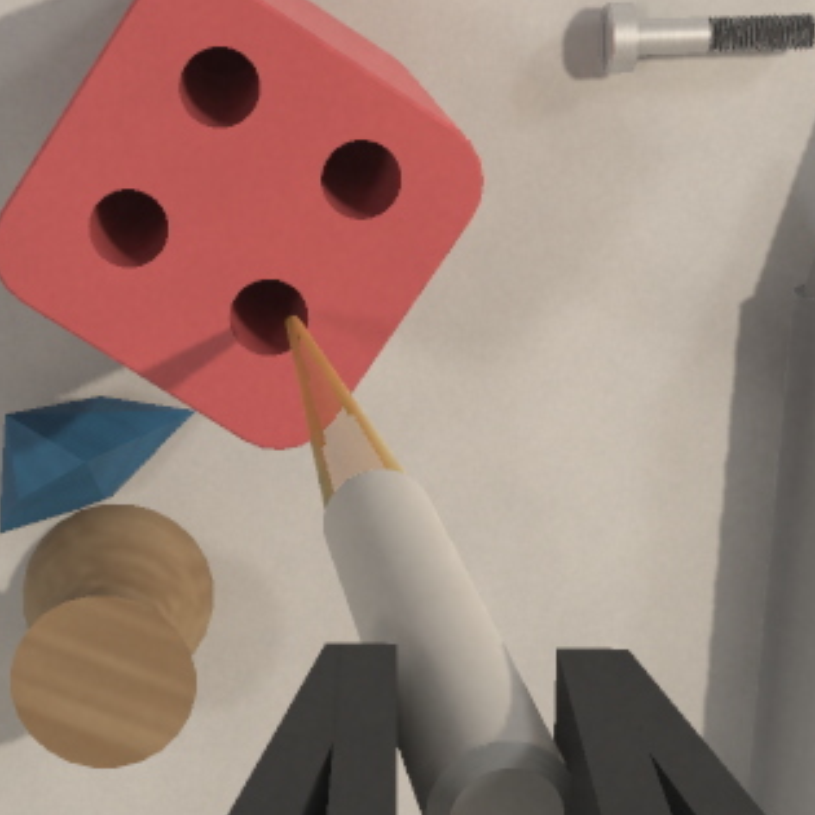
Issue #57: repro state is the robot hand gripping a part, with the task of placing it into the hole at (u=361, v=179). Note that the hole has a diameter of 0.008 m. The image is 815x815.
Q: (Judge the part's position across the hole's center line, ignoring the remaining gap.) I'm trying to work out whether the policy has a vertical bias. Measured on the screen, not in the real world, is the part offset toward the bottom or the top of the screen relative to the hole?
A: Bottom

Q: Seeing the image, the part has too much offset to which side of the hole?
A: The left

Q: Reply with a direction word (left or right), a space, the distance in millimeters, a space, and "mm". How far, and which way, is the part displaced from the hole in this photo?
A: left 6.9 mm

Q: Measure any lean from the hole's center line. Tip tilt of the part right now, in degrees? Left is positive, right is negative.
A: +5°

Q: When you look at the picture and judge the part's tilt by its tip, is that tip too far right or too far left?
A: The tip is too far left.

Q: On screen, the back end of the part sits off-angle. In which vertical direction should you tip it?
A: Up
